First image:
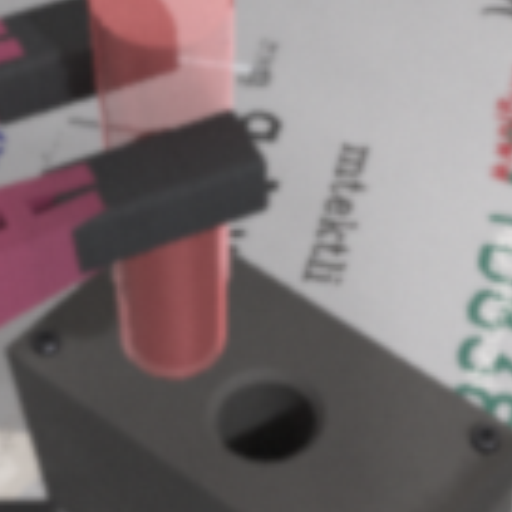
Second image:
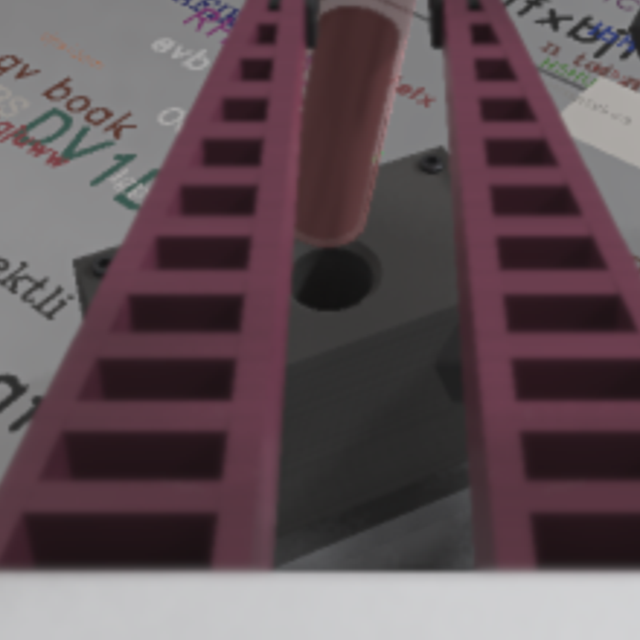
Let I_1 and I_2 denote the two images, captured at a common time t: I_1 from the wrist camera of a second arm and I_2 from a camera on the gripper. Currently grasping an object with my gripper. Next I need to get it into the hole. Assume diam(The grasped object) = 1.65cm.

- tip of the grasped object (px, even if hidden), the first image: (173, 335)
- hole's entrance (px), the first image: (265, 415)
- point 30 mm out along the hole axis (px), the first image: (258, 303)
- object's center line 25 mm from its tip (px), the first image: (170, 247)
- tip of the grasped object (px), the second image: (320, 217)
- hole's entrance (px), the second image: (329, 272)
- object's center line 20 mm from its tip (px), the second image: (337, 134)
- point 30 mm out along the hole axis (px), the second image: (327, 160)
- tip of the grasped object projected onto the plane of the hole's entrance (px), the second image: (323, 327)
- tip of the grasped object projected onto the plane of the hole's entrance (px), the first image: (187, 440)
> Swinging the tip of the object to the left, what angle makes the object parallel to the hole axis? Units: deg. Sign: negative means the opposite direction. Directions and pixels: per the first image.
-3
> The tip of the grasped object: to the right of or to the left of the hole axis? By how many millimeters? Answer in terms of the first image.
14 mm left
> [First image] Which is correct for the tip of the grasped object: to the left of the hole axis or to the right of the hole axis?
left
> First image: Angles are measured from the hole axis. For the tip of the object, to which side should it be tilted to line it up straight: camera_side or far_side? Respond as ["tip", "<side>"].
["tip", "camera_side"]
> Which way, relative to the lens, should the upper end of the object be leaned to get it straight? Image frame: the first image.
Away from the lens
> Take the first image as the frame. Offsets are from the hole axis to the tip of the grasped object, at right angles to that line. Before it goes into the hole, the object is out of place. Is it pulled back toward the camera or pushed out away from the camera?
Pulled back
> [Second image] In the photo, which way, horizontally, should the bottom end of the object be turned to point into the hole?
Right
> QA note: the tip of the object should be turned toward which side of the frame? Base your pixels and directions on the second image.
Right
